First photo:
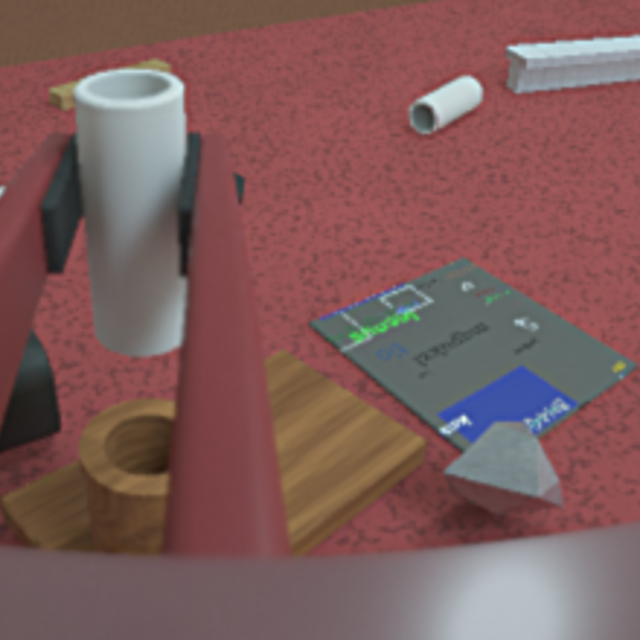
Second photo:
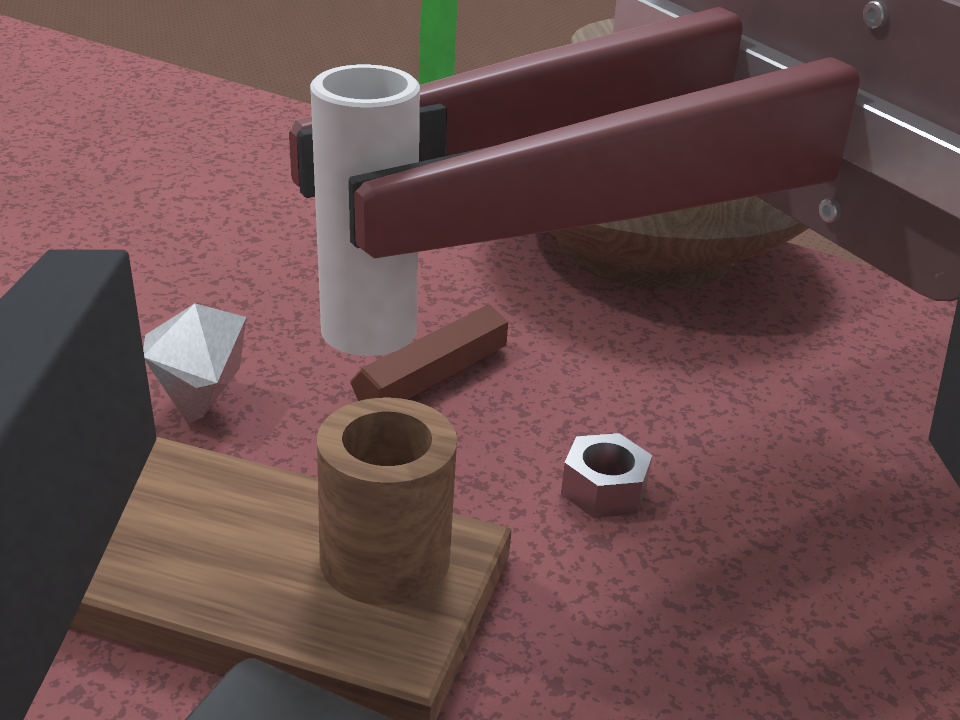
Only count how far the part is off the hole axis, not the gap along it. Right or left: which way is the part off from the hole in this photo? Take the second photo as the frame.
It's off to the left.

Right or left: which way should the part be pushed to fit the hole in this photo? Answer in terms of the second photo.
It should be pushed to the right.

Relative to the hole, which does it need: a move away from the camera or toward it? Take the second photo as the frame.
away
